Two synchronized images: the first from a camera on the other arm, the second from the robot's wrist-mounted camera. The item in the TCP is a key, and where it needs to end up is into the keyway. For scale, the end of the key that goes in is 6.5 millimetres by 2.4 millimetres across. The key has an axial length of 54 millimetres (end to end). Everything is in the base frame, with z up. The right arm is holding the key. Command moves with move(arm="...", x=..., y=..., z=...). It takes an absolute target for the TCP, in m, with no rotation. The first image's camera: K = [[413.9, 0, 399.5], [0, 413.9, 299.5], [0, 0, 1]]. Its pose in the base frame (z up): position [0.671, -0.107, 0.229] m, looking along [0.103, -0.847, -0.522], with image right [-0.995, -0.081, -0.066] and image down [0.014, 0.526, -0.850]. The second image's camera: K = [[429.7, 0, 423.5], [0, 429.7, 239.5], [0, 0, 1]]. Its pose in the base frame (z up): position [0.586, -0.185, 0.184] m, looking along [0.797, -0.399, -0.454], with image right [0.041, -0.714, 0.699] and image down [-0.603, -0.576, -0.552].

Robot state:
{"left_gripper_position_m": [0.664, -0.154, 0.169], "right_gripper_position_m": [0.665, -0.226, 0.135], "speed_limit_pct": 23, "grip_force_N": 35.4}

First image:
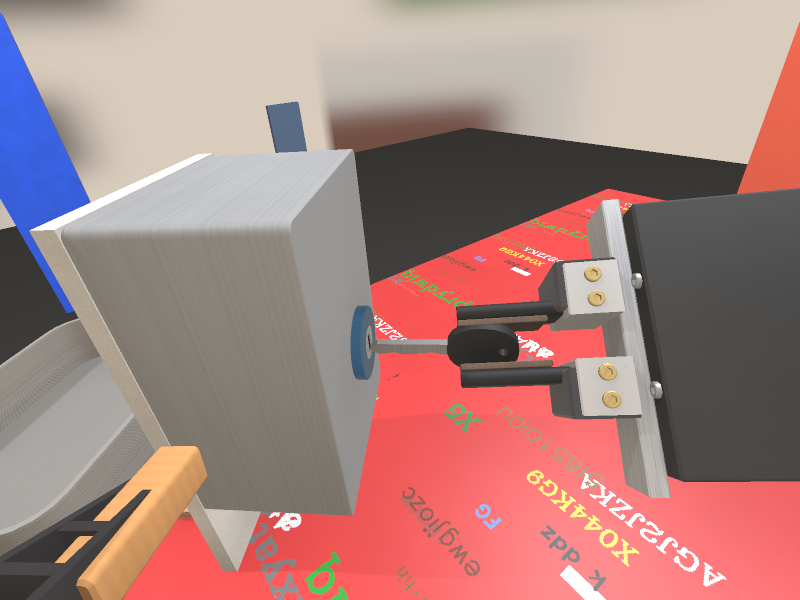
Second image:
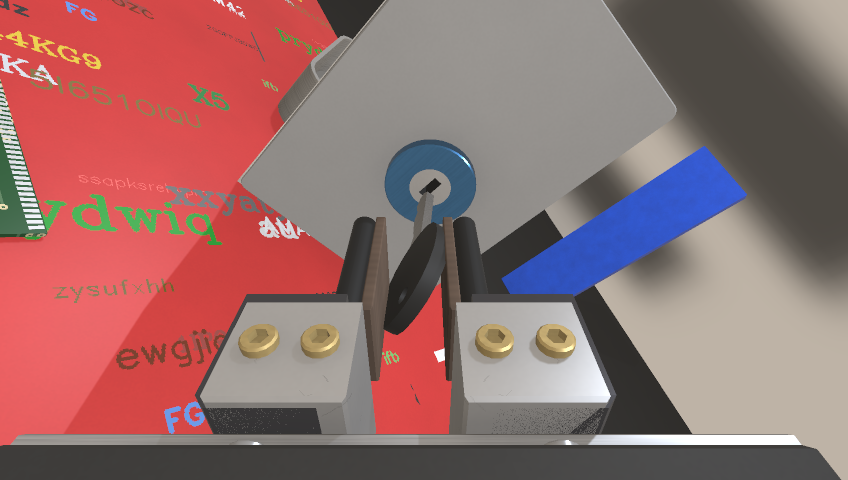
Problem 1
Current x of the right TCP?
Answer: 0.665

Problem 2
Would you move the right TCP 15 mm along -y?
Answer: move(arm="right", x=0.665, y=-0.241, z=0.135)
